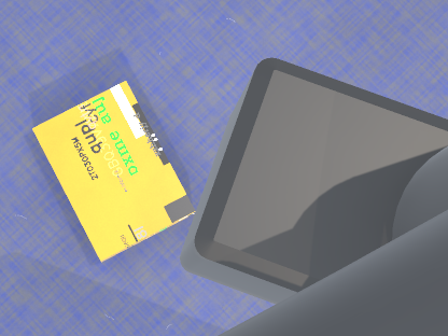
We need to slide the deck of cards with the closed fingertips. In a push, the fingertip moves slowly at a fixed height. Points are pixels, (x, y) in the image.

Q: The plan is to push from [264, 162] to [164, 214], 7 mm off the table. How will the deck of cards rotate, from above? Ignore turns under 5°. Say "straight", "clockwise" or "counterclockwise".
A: clockwise

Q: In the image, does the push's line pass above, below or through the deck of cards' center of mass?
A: Below it

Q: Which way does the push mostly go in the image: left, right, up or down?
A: left
